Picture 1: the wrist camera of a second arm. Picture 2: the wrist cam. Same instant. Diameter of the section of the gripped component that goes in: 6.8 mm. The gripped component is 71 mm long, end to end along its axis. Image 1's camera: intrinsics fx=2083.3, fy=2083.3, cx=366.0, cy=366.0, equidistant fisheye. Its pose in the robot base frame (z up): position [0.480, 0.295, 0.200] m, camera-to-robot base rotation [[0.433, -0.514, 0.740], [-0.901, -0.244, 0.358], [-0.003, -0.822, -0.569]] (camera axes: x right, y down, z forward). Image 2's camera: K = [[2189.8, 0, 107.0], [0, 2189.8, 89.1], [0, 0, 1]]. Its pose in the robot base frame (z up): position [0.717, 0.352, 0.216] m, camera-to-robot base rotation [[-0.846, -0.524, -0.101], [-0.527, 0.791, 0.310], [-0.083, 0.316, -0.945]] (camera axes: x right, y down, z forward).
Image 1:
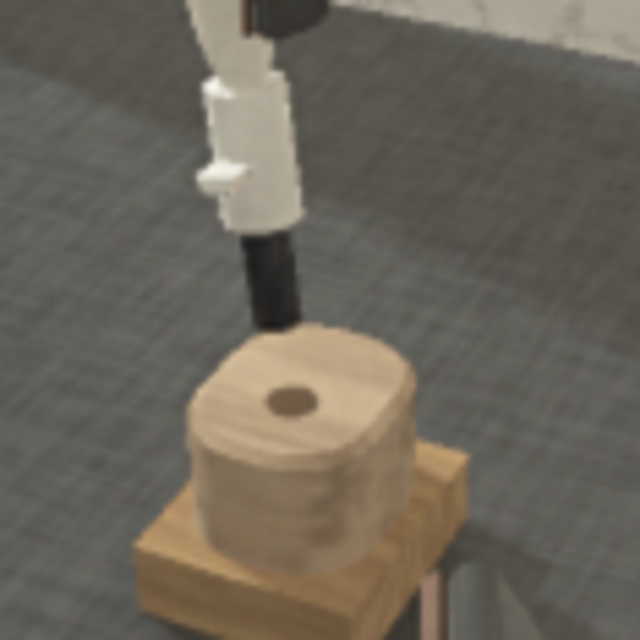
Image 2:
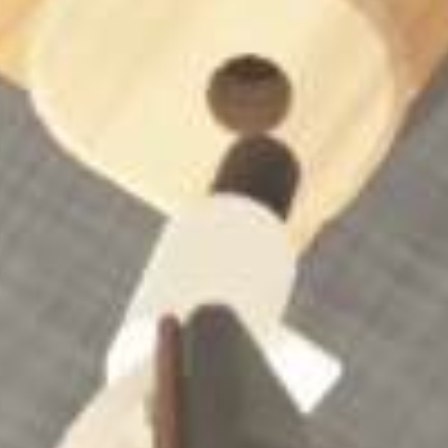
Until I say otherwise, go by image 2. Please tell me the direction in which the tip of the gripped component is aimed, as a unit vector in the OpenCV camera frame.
[0.22, -0.39, 0.89]
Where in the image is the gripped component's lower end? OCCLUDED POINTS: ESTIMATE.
(261, 169)
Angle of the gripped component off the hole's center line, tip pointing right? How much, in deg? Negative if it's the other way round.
8
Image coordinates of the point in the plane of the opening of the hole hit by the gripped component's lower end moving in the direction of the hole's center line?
(264, 114)
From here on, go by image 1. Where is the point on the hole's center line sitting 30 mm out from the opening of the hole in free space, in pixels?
(287, 213)
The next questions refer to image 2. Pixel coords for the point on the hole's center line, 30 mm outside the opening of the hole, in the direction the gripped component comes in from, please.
(241, 222)
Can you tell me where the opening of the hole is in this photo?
(250, 96)
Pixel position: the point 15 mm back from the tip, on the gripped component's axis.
(230, 252)
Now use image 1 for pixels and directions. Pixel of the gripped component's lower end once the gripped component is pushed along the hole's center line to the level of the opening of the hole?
(281, 407)
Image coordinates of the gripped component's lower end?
(278, 324)
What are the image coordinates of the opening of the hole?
(292, 401)
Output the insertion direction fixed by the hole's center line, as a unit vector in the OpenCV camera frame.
[0.00, 0.82, 0.57]
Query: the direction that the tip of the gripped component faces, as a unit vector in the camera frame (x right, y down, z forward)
[0.11, 0.89, 0.45]
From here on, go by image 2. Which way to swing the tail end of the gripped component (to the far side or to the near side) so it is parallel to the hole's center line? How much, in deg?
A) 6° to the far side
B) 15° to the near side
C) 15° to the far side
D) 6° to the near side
D
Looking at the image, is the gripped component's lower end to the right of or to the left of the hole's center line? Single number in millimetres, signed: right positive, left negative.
1
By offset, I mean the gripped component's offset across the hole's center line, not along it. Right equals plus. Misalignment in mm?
1 mm
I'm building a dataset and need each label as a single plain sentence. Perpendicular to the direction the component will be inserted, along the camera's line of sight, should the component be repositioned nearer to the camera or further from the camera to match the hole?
It should be repositioned nearer to the camera.
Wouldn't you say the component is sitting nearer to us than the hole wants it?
No
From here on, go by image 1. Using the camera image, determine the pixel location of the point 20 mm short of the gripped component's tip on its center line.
(258, 186)
